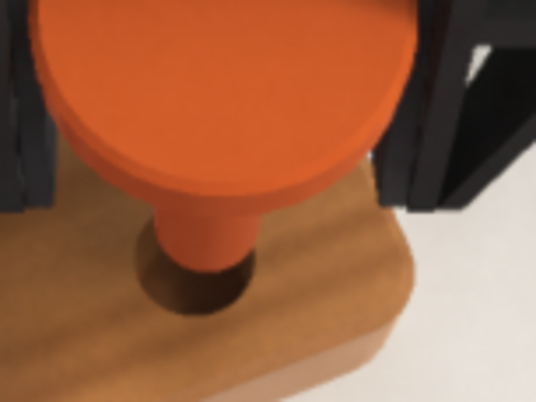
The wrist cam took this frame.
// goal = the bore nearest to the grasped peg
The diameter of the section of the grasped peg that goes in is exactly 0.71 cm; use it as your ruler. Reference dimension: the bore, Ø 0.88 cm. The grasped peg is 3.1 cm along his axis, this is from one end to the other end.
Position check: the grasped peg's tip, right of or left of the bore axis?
right
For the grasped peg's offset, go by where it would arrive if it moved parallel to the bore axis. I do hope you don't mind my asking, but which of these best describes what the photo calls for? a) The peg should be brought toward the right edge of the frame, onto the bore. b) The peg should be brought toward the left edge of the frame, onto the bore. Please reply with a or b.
b
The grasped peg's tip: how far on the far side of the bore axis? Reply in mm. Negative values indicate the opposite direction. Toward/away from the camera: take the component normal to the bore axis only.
0
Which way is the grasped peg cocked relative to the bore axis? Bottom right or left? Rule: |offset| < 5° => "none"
none
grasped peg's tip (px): [207, 221]
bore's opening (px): [194, 258]
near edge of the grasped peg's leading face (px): [203, 271]
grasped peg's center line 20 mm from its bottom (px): [216, 103]
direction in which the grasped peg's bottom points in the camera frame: [0.00, 0.24, 0.97]
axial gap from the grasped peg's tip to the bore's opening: 8 mm
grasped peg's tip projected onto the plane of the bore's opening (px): [204, 255]
